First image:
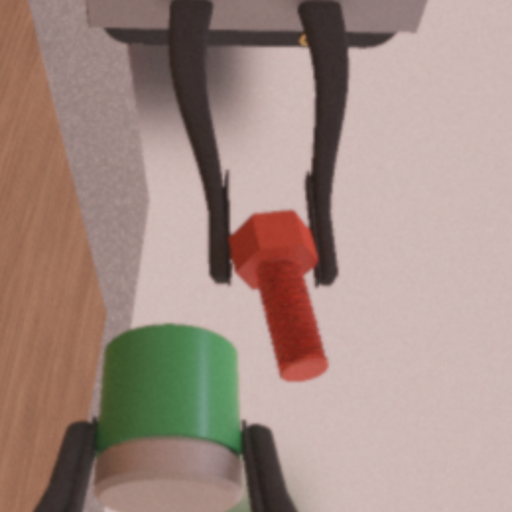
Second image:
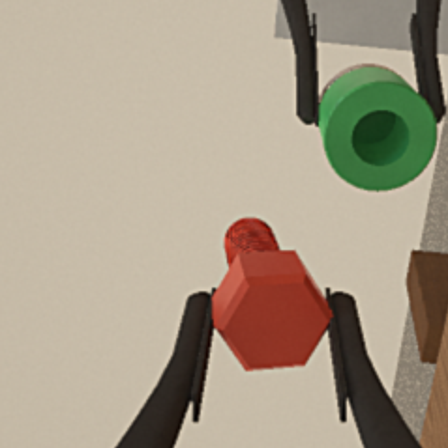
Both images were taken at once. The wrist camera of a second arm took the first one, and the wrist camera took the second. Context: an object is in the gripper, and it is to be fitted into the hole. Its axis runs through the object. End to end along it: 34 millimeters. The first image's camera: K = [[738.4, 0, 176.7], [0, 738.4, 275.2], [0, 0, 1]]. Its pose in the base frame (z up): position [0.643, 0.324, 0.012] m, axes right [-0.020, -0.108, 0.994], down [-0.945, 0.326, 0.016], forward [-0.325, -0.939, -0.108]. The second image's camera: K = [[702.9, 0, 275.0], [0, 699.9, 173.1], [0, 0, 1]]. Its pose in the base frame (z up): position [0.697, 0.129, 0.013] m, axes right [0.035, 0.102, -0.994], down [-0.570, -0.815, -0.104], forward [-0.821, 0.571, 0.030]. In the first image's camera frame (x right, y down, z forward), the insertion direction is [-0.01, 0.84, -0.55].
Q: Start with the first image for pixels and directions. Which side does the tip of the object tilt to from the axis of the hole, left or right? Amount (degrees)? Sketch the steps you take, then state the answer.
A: Tip at [304, 372]
30 mm back along its center line: [271, 244]
If it were straight, that would be at [293, 244]
The difference has a component of 22.2 px left
At about 4.74 px/mm, that's 22.2 / 4.74 = 4.7 mm
Its back end leans asin(4.7 / 30) = 9° that way, so its tip points right
Final answer: right, 9 degrees
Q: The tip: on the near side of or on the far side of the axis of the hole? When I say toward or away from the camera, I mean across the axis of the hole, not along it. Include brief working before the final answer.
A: The first image: tip at [304, 372], hole at [171, 355]
The second image: tip at [248, 239], hole at [380, 138]
Let g be the gap along the axis, d the offset away from the first image's camera, and s the offset to the right in the first image
s ≈ 23.4 mm
In the first image it looks -2.7 mm out along the axis: 0.89 g - 0.45 d + 0.05 s = -2.7
In the second image it looks 4.7 mm out along the axis: 0.29 g + 0.77 d - 0.57 s = 4.7
Solving: g = 6.3 mm, d = 21.1 mm
Final answer: far side
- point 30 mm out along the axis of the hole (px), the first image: [174, 211]
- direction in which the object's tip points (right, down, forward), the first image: [0.14, 0.83, -0.53]
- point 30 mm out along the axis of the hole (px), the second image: [408, 187]
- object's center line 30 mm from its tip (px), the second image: [272, 314]
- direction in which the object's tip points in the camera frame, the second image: [-0.16, -0.29, 0.94]
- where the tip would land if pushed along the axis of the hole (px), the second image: [249, 227]
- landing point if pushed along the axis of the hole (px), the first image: [307, 402]
